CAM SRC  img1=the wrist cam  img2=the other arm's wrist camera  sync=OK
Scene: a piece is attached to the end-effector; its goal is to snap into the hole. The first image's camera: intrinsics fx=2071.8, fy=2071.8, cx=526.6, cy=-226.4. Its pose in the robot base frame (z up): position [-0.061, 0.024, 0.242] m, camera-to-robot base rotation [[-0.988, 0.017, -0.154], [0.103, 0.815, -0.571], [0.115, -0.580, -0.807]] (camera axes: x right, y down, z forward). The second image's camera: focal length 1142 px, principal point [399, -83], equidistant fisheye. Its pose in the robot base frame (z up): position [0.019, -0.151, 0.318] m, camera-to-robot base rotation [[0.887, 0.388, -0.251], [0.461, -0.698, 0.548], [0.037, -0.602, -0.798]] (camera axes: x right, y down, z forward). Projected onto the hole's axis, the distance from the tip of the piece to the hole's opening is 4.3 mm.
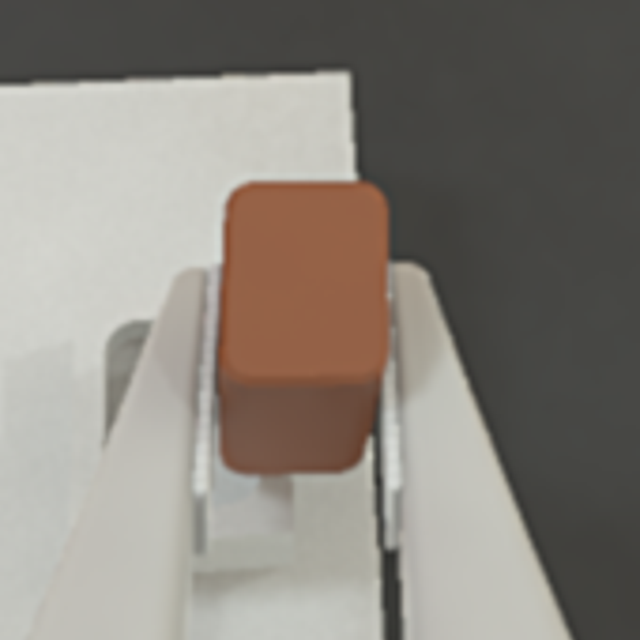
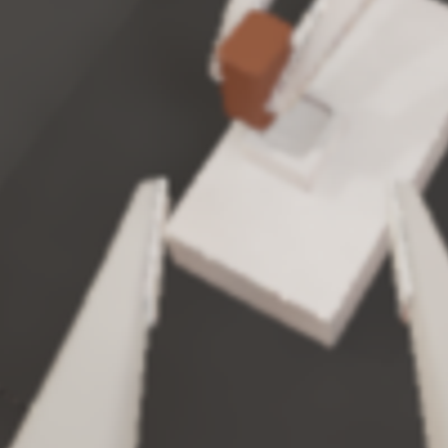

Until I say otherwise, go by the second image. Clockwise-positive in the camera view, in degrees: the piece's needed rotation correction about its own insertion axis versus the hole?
-3°
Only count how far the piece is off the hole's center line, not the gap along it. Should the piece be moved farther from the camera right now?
No
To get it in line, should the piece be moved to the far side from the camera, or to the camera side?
To the camera side, 5.7 mm.
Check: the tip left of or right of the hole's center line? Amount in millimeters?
8.5 mm left
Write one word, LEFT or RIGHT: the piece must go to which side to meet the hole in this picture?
RIGHT
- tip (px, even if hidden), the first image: [293, 382]
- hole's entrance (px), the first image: [181, 410]
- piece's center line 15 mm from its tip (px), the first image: [299, 331]
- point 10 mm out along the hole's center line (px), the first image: [179, 372]
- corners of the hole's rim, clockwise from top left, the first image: [104, 321], [256, 313], [262, 502], [101, 513]
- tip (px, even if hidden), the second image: [261, 101]
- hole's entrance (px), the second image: [296, 124]
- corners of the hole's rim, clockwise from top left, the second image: [290, 86], [337, 109], [303, 163], [255, 138]
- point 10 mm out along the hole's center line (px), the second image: [294, 106]
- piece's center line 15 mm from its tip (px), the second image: [258, 70]
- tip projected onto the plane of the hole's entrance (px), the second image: [262, 108]
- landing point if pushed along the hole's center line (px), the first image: [292, 397]
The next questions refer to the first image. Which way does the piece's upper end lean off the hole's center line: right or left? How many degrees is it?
1° right
